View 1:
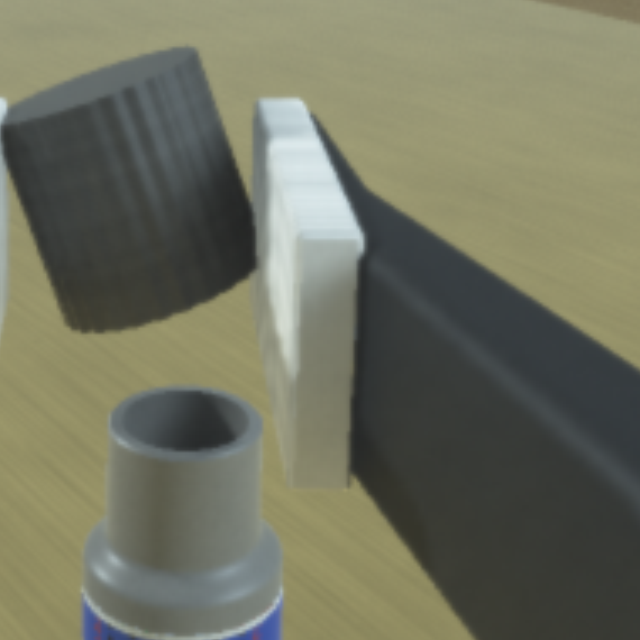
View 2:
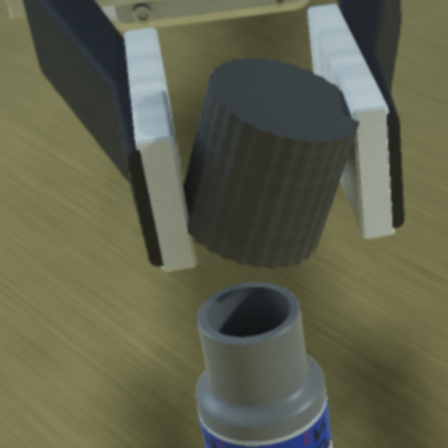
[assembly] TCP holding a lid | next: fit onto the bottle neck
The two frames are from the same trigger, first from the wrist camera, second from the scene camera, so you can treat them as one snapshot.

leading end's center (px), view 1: [166, 285]
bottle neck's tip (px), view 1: [185, 419]
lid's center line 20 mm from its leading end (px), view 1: [105, 117]
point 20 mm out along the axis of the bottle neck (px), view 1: [188, 255]
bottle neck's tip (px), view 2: [248, 311]
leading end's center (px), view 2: [249, 223]
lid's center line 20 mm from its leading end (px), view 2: [279, 119]
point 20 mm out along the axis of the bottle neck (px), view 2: [233, 212]
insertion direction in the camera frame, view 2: [0.04, 0.78, 0.62]
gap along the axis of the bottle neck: 17 mm
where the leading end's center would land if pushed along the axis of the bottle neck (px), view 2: [261, 305]
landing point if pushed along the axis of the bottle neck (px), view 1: [164, 423]
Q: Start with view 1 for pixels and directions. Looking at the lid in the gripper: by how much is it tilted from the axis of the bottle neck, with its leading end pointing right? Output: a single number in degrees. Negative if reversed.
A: +20
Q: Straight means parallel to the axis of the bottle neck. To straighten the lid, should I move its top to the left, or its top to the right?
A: Top to the right
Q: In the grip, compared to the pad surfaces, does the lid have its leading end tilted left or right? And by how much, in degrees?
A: right, 20°
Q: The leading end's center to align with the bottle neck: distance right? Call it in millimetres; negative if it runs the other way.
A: +2
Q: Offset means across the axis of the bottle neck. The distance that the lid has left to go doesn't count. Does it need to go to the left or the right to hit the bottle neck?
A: right
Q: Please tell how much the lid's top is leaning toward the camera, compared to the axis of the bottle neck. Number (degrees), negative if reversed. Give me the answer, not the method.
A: -5
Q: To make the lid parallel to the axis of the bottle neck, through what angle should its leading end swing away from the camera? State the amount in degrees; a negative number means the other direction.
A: +5
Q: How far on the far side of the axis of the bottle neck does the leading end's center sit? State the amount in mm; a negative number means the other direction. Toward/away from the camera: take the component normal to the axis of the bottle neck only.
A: -1
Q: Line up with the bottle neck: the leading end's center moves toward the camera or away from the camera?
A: away
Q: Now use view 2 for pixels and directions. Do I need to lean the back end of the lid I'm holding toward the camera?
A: No.
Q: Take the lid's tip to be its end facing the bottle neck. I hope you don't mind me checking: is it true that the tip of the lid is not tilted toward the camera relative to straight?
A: Yes
